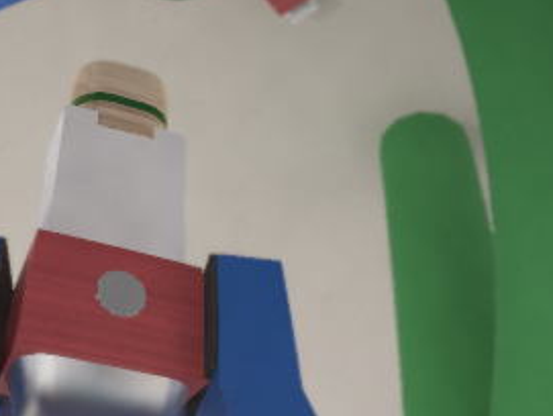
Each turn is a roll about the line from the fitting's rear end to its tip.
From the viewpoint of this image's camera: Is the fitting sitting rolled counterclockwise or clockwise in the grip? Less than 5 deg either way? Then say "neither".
Clockwise

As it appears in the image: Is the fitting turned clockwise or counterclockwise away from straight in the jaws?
Clockwise
